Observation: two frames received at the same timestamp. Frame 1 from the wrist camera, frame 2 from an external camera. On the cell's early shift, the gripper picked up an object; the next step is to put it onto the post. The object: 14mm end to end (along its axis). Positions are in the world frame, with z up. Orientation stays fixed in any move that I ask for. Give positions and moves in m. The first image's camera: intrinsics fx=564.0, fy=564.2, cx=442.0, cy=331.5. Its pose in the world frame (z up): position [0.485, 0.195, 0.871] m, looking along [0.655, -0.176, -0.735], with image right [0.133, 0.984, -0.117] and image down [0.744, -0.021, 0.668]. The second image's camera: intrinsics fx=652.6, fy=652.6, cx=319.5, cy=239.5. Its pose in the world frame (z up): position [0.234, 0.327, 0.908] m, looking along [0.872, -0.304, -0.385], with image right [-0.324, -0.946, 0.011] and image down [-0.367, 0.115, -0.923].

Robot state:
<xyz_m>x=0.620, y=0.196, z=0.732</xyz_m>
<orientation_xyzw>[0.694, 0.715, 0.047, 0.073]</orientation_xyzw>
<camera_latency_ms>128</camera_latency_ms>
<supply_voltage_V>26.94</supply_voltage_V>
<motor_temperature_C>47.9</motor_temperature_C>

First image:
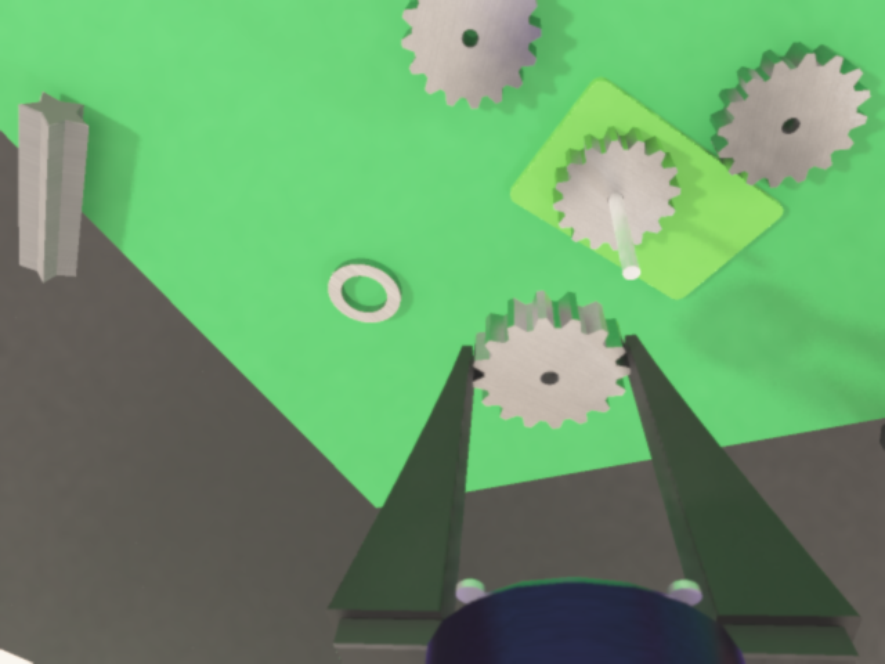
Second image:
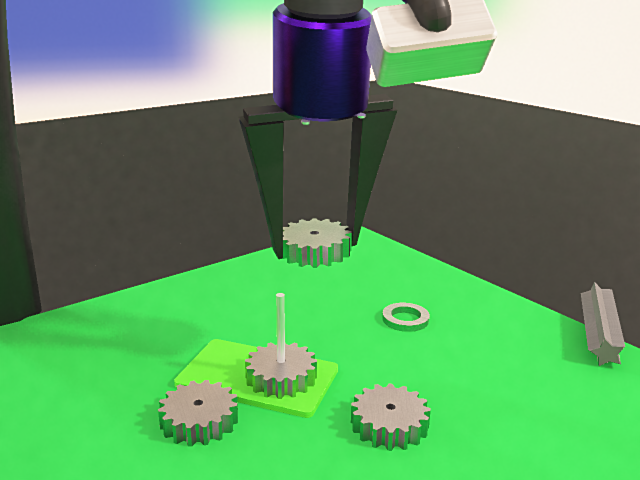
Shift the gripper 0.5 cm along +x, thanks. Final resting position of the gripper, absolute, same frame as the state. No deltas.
x=0.625, y=0.196, z=0.732
